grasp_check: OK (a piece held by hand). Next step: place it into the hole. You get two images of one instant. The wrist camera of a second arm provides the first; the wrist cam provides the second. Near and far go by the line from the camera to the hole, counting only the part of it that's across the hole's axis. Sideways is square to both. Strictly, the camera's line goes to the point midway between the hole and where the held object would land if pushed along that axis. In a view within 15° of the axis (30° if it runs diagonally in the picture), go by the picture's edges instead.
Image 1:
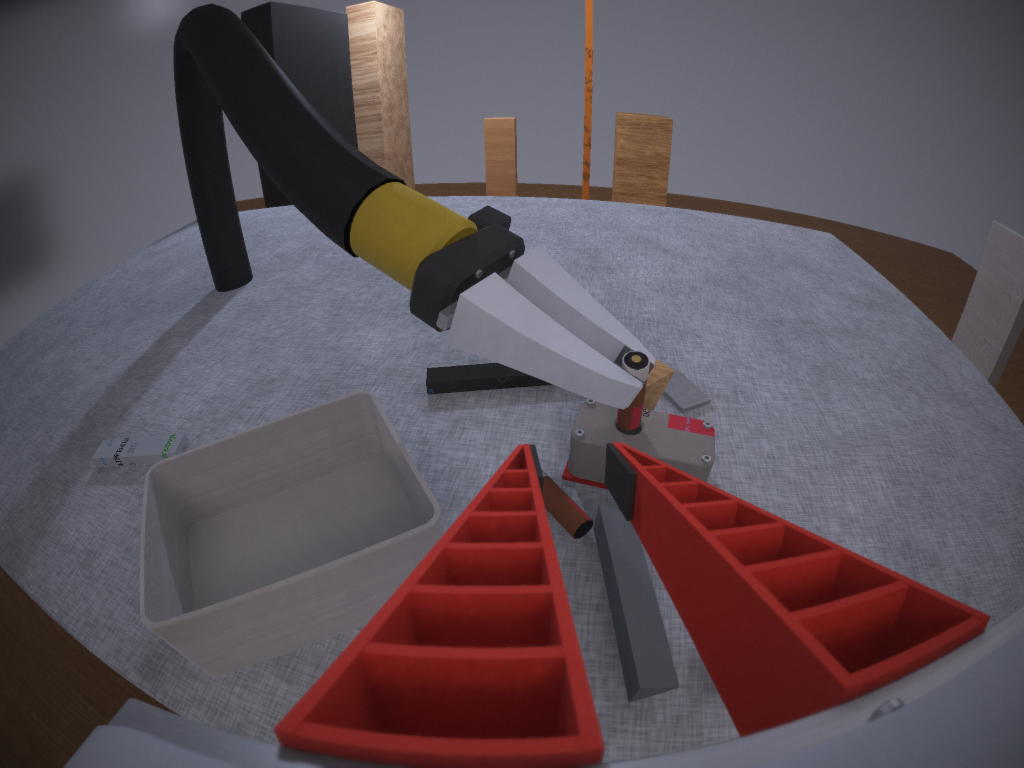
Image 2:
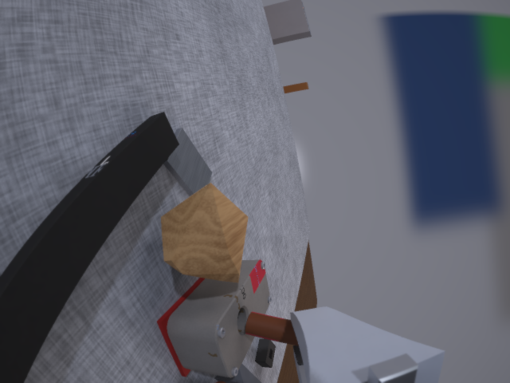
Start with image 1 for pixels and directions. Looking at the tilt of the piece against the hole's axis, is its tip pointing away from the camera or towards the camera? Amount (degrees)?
13° away

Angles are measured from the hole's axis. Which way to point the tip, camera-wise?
Toward the camera.

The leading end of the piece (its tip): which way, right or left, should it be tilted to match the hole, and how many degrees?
Left, 2°

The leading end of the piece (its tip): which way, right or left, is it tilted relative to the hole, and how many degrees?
Right, 2°
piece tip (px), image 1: [628, 420]
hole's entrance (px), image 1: [629, 424]
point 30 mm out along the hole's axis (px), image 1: [636, 383]
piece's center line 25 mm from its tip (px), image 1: [632, 392]
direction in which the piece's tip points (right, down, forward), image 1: [0.11, 0.67, 0.73]
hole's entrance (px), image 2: [243, 320]
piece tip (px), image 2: [249, 322]
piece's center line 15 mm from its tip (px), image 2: [273, 328]
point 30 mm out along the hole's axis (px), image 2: [293, 322]
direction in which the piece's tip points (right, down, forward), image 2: [-0.95, -0.11, 0.30]
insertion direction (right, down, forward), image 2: [-0.94, 0.11, 0.33]
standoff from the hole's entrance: 3.6 mm
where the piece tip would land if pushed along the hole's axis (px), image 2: [243, 322]
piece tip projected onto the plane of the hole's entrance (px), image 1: [627, 425]
